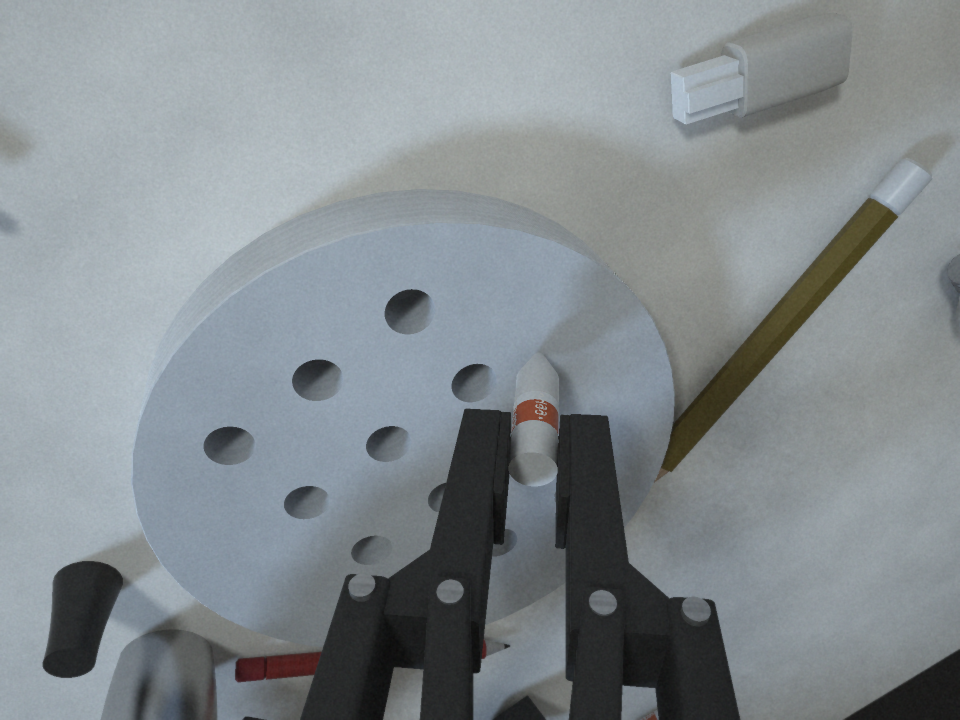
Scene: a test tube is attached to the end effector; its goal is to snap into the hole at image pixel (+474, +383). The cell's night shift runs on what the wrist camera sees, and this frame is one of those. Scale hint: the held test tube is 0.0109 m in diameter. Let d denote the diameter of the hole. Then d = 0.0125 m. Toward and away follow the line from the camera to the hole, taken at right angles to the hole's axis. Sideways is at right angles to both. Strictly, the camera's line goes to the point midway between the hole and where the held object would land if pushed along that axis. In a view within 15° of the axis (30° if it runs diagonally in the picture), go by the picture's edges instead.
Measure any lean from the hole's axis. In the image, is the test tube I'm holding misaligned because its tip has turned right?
Yes
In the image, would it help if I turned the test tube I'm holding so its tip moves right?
No
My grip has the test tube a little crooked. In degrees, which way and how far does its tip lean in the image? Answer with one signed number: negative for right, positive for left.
-21°
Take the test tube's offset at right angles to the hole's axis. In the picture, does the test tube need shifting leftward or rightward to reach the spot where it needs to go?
It needs shifting leftward.
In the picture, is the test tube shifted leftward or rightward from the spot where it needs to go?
It's shifted rightward.
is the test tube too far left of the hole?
no
